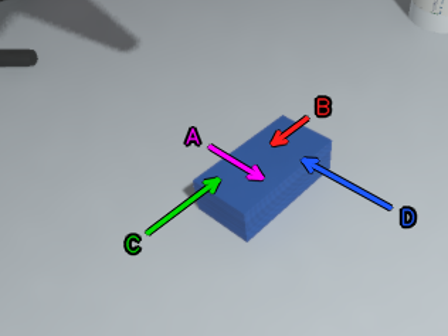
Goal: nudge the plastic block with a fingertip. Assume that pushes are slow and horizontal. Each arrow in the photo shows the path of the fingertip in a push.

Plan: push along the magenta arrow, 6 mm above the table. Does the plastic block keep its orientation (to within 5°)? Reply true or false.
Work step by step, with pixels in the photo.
The push goes from (210, 147) to (261, 177).
In the photo, it goes mostly right.
The center of mass is at (266, 174). Projected to the push's height, it's at (266, 180).
The push's line passes through the center of mass.
Pushing right, through the center of mass, slides it with almost no turn.
Answer: true
